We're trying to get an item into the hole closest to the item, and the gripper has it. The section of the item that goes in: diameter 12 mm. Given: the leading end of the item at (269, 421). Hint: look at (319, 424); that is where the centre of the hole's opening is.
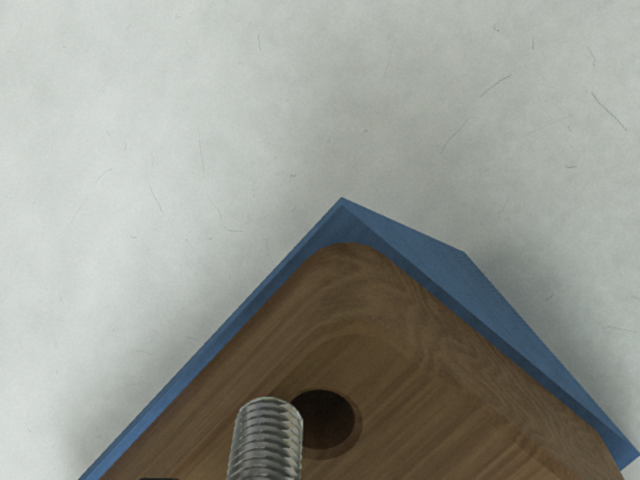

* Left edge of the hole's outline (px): (283, 422)
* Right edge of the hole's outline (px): (355, 426)
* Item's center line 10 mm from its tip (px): (265, 463)
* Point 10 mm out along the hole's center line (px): (319, 460)
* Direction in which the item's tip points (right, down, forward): [0.01, -0.48, 0.88]
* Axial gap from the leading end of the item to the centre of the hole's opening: 1.9 mm
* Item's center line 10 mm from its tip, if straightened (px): (265, 457)
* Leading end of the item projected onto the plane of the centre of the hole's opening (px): (270, 415)
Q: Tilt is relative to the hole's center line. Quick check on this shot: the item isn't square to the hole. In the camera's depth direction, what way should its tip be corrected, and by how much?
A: Away from the camera, 7°
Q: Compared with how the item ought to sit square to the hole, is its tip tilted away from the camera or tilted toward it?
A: Toward it
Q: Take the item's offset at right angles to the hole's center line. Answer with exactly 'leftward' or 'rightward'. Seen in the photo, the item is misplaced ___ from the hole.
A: leftward
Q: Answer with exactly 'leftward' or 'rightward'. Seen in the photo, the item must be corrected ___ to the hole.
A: rightward
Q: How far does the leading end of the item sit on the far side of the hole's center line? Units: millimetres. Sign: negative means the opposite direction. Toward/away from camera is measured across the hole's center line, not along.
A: -1.5
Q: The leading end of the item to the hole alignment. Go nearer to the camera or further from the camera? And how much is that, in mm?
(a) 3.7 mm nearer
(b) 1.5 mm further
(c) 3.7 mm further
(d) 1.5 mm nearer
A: b
